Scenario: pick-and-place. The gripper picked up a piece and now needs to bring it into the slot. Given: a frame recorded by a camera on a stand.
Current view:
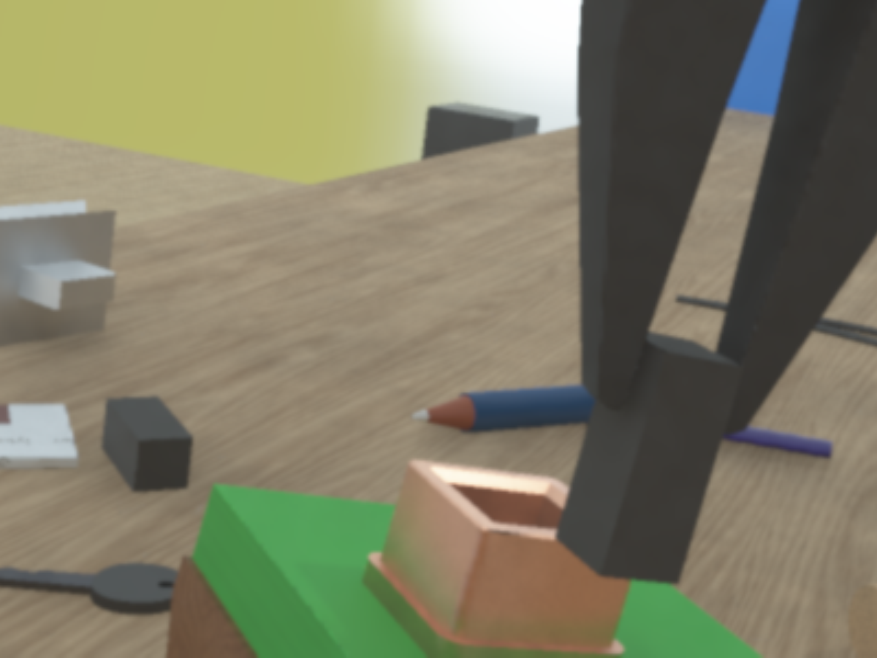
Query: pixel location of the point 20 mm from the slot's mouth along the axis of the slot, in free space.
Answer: (556, 392)

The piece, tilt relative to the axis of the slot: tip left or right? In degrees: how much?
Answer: 0°

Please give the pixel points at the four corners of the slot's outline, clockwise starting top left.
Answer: (441, 471), (547, 485), (608, 532), (497, 520)

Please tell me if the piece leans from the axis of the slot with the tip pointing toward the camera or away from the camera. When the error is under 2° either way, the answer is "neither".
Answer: neither

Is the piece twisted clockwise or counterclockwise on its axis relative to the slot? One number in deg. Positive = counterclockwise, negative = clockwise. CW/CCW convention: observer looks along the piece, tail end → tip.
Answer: -1

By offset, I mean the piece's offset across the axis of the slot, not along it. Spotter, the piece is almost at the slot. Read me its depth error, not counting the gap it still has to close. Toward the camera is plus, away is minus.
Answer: +23.2 mm

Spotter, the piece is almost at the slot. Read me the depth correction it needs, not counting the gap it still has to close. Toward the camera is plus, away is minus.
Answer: -23.2 mm

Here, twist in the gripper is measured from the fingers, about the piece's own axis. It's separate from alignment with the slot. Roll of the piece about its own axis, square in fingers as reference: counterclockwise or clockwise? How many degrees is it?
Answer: 11° counterclockwise

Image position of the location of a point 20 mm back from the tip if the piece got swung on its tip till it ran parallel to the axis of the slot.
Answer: (651, 441)

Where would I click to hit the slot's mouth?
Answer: (523, 501)

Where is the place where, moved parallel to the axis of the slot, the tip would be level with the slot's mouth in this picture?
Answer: (612, 570)

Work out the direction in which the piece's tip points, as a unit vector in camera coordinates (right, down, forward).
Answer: [-0.28, 0.96, 0.02]

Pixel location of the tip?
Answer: (615, 561)

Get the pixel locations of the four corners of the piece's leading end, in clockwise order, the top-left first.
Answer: (554, 538), (630, 547), (678, 585), (599, 577)

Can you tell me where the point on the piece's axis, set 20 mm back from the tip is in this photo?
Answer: (651, 441)
